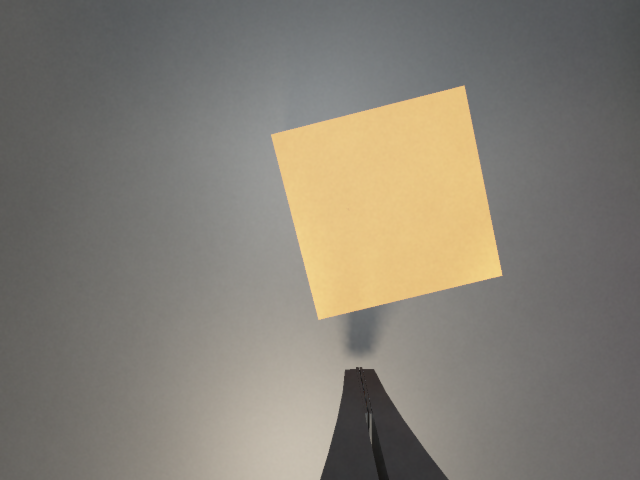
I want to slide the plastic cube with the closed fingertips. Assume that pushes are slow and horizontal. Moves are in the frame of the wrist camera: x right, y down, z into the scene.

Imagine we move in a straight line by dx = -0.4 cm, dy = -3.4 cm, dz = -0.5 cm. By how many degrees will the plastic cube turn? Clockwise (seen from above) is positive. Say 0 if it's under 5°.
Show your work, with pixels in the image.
The push goes from (359, 392) to (345, 260).
In the image, it goes mostly up.
The center of mass is at (377, 199).
The push's line passes left of the center of mass.
Pushing up, left of the center of mass, turns it clockwise.
Answer: 17

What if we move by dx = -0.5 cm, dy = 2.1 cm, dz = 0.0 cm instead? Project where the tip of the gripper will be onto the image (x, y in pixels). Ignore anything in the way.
(340, 474)

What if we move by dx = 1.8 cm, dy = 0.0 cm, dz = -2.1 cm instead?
(447, 420)

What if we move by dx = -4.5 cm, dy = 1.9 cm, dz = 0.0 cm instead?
(185, 464)
